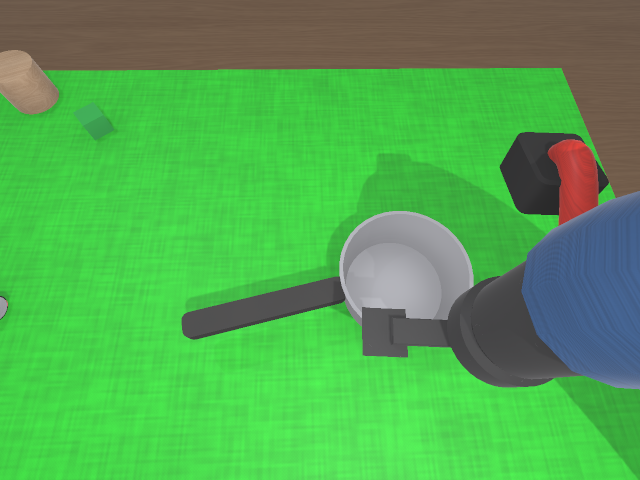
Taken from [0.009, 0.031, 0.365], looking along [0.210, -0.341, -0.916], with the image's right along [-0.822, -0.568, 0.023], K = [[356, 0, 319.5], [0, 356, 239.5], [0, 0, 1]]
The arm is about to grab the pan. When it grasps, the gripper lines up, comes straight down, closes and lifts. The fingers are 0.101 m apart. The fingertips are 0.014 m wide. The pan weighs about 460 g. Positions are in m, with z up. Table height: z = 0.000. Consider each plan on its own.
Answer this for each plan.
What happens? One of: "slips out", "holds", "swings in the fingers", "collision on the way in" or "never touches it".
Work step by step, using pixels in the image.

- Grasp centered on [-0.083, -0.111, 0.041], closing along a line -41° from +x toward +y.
Open fingertips: [460, 267] and [506, 376]
Their height above the table: 0.041 m
Way in: a finger hits the pan at [469, 261].
Answer: collision on the way in

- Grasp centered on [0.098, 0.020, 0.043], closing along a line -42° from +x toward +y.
Open fingertips: [229, 270] and [245, 381]
Their height above the table: 0.043 m
Way in: clear.
The fingers overlap it by 0.011 m from their tips.
Width at the pads: 0.021 m
Once gripped, the pads press on it head-on.
Weight: about 460 g
Center of mass: [387, 283], 0.147 m horizontally from the middle of where it's gripped
That's more twist than the pads can resist.
Answer: swings in the fingers
